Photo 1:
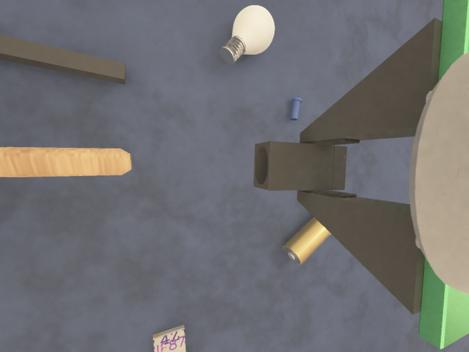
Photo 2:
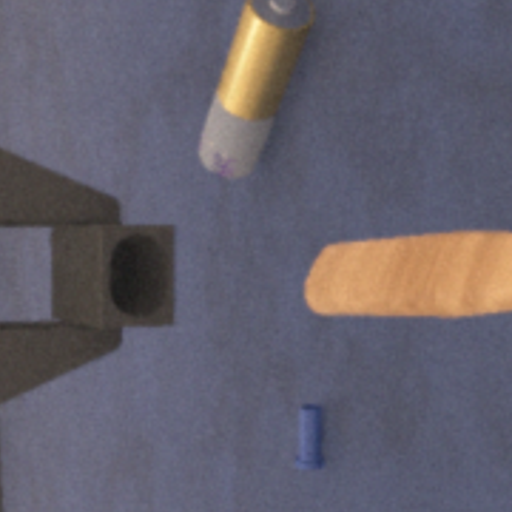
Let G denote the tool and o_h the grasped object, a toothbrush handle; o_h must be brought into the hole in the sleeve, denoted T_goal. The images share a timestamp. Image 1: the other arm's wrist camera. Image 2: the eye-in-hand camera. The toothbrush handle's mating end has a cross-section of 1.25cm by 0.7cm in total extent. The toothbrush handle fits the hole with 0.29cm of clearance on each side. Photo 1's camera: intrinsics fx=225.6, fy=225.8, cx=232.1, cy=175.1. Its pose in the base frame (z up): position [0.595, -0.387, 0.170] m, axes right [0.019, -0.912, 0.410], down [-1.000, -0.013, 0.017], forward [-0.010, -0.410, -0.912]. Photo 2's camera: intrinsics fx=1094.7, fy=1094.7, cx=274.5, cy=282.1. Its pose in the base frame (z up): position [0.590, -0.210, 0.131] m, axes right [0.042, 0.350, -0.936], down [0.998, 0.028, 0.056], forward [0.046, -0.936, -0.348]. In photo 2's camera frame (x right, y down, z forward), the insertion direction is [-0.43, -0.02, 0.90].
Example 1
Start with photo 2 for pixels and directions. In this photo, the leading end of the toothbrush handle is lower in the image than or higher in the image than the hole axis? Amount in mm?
higher, 1 mm
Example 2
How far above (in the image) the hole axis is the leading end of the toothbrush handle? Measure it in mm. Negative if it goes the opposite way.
1
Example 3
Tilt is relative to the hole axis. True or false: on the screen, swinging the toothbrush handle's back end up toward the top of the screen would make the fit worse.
True
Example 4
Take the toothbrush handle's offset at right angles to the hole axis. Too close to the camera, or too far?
Too far.
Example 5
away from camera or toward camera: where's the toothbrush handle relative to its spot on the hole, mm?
away from camera, 13 mm
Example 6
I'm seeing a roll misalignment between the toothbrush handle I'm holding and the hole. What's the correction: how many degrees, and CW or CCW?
27° CCW
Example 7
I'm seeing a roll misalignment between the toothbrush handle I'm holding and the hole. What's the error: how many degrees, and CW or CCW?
27° CW
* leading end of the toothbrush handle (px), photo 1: (130,161)
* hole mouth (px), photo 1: (261,165)
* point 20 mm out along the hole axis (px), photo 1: (221,164)
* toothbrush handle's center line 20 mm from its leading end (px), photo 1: (79,162)
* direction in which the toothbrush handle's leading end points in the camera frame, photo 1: [0.94, -0.02, 0.33]
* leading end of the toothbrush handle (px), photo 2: (319,279)
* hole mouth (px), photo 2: (138,275)
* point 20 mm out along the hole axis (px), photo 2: (169,277)
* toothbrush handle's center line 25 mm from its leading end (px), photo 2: (394,276)
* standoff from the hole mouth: 59 mm
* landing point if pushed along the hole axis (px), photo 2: (196,273)
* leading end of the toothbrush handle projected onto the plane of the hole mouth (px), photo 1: (250,165)
